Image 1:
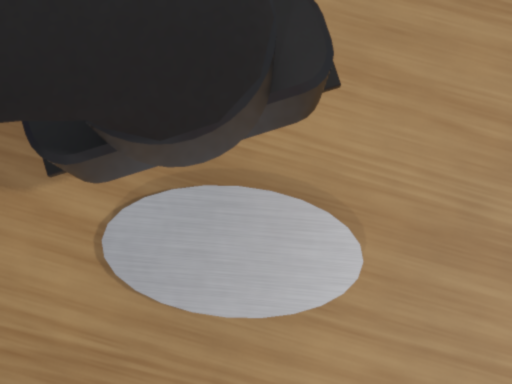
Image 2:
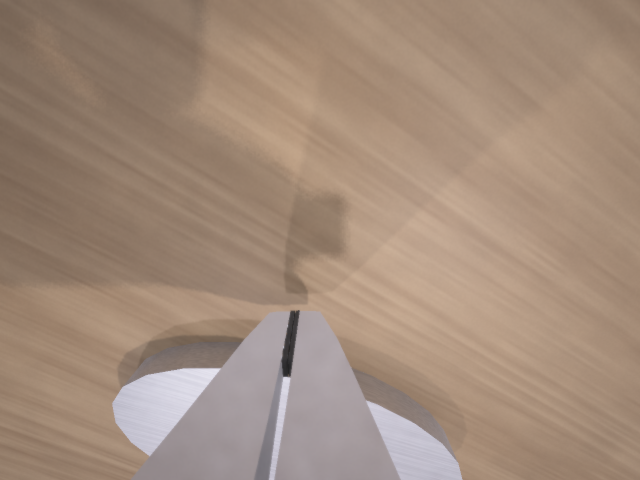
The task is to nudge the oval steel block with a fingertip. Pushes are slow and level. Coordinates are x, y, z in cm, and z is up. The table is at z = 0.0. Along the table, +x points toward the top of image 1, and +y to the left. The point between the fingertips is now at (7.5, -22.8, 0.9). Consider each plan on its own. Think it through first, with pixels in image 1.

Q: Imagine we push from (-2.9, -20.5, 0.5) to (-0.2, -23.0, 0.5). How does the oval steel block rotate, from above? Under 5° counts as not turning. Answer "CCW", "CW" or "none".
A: Center of mass: (232, 251)
Path: (161, 332) to (205, 283)
Looking along the push, its line passes 0.1 cm right of the center of mass.
That leaves almost no lever to turn it.
Answer: none

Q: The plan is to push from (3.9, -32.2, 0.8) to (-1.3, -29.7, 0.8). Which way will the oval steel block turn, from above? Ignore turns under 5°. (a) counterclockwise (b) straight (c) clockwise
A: Center of mass: (232, 251)
Path: (367, 211) to (324, 304)
Looking along the push, its line passes 6.0 cm left of the center of mass.
Pushing on the left turns it clockwise.
Answer: c

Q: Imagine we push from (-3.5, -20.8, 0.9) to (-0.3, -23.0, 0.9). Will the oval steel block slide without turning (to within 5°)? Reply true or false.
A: Center of mass: (232, 251)
Path: (166, 344) to (207, 285)
Looking along the push, its line passes 0.1 cm left of the center of mass.
That leaves almost no lever to turn it.
Answer: true
